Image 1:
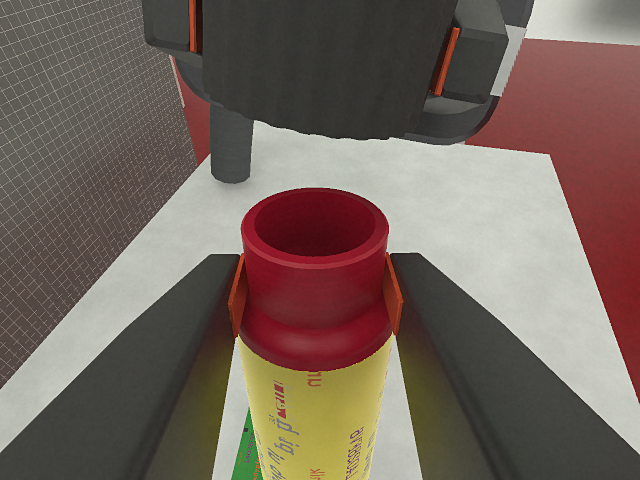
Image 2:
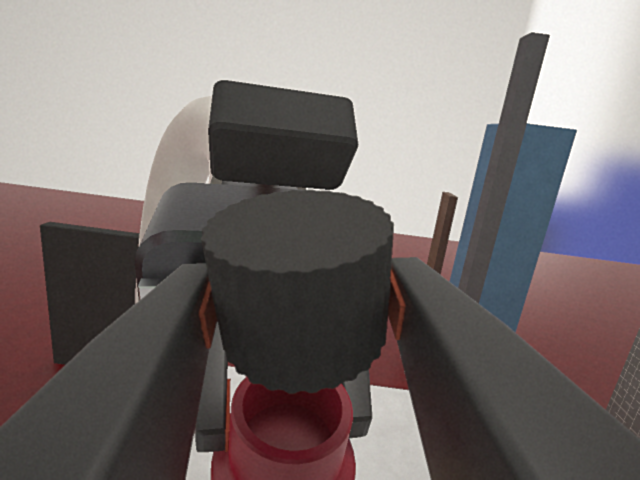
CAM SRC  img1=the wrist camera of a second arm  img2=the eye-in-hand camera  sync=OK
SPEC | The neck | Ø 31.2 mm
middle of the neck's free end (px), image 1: (315, 219)
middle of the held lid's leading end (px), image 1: (313, 99)
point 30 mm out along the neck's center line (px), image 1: (314, 65)
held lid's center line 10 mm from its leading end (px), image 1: (323, 34)
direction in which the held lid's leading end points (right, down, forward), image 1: [-0.18, 0.81, 0.56]
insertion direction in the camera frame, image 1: [-0.01, 0.82, 0.57]
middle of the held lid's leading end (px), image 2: (305, 326)
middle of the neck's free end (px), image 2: (293, 403)
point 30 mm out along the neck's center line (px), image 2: (307, 307)
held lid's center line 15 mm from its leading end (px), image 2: (301, 270)
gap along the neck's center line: 24.6 mm
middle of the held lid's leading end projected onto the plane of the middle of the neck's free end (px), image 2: (293, 403)
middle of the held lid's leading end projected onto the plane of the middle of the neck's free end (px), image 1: (314, 219)
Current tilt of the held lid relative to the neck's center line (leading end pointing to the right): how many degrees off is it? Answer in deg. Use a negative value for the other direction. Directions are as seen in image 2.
9
